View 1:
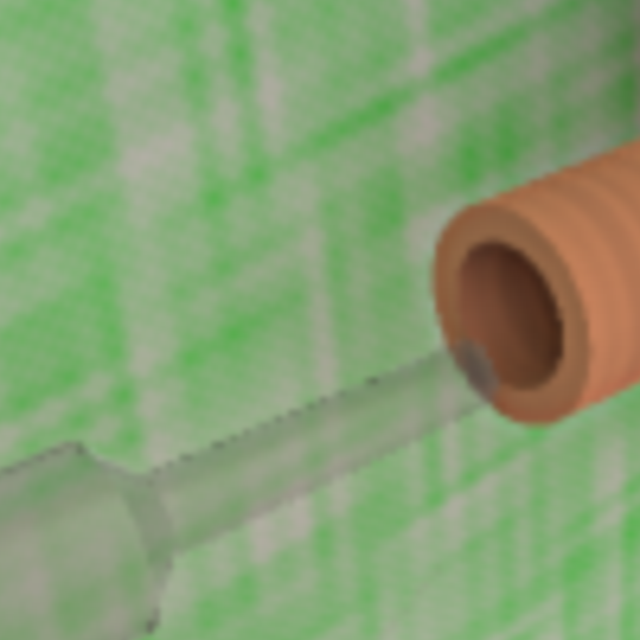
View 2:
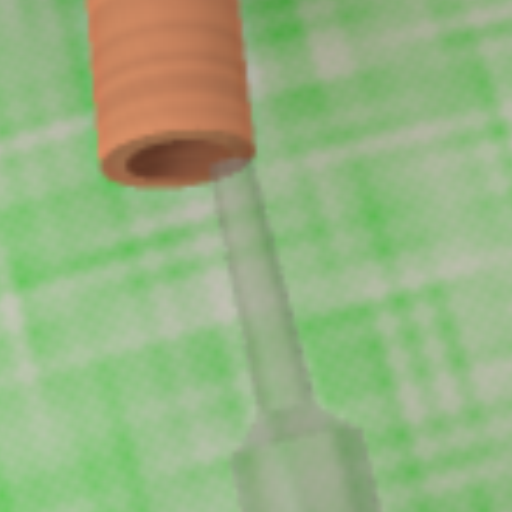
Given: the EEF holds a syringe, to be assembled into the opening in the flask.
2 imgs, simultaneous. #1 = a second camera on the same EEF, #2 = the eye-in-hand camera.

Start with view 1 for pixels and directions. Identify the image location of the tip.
(478, 370)
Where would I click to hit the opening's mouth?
(508, 316)
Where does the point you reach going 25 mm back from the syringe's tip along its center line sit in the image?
(101, 541)
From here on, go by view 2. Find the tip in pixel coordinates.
(230, 165)
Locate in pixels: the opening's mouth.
(177, 160)
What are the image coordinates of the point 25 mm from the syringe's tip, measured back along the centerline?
(296, 448)
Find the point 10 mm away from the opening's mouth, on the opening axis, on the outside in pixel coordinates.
(188, 271)
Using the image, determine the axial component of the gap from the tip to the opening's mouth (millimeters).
0.4 mm
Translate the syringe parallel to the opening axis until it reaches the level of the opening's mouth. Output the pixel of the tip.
(230, 160)
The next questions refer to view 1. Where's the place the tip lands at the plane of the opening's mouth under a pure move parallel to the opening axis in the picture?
(483, 368)
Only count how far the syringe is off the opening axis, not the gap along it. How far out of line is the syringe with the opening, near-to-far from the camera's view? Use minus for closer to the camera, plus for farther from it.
+4.1 mm
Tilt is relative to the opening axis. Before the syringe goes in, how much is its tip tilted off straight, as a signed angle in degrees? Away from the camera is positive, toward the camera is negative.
-8°
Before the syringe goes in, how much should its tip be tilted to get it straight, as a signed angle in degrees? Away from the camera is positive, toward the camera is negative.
+8°
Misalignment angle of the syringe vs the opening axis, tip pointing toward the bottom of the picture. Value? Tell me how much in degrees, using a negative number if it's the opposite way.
-1
